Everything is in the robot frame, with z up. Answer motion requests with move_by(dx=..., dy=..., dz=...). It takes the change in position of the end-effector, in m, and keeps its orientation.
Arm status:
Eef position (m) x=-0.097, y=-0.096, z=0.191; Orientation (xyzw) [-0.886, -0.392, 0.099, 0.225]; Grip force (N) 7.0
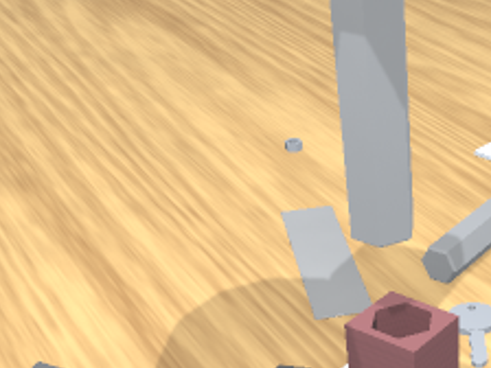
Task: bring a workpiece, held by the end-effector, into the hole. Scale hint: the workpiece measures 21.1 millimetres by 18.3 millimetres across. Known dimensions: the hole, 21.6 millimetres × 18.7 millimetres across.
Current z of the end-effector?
0.191 m
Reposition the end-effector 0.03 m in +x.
move_by(dx=0.030, dy=0.000, dz=0.000)
